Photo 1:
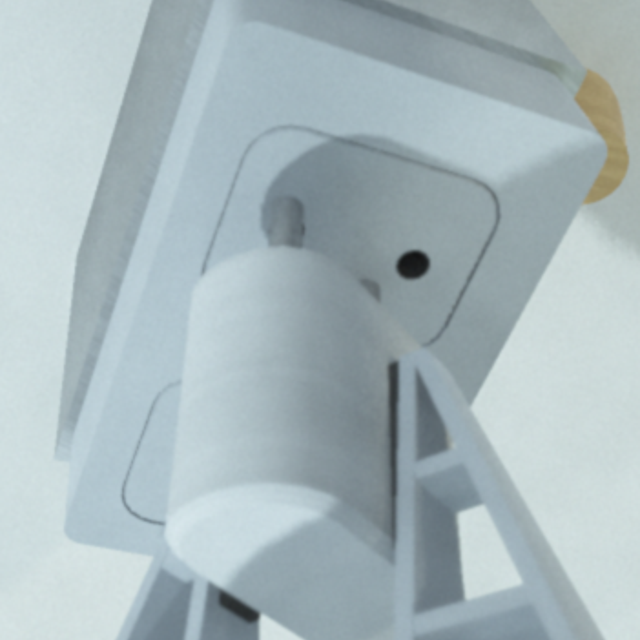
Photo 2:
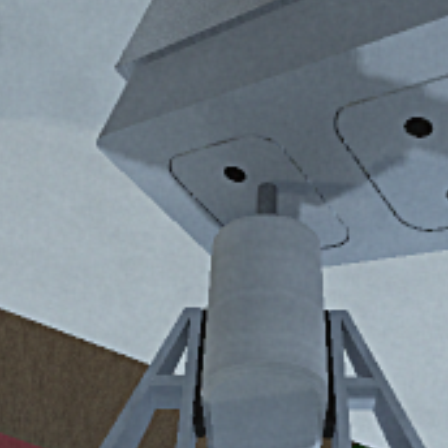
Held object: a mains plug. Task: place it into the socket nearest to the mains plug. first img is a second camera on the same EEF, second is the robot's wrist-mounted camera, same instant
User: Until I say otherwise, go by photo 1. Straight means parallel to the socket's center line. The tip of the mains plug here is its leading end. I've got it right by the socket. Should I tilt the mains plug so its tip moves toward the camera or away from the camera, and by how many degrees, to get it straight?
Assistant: Tip away from the camera, 13.6°
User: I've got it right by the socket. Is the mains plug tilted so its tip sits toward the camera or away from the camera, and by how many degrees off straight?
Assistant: Tip toward the camera, 13.6°
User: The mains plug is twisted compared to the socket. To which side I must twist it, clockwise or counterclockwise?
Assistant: Counterclockwise
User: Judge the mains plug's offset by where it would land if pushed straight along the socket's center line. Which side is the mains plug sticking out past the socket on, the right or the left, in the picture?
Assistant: left
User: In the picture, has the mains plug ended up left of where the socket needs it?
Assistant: Yes
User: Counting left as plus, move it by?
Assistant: -3.1 mm
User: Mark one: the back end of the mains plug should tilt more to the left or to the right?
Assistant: right
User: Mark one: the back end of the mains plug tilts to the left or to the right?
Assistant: left
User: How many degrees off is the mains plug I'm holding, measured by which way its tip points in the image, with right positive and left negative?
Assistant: 10.4°
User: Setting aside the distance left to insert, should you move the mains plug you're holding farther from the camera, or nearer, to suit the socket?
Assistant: Farther
